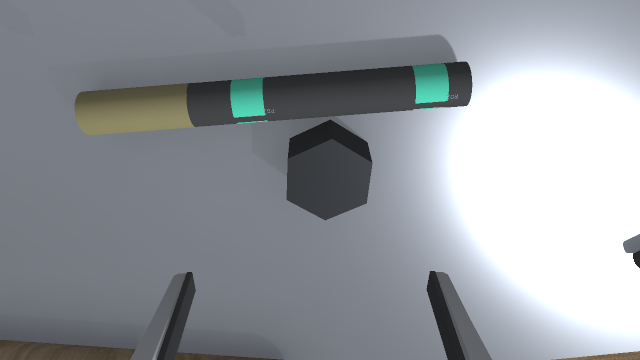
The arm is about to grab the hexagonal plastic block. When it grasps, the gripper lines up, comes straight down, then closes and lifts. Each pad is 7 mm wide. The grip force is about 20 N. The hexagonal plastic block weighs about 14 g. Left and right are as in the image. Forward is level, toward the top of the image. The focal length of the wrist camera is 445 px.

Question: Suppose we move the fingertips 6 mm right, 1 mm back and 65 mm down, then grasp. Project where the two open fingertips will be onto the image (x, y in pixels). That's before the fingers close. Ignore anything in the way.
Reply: [247, 166] and [407, 166]

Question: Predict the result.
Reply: It's held firmly, and lifts cleanly.
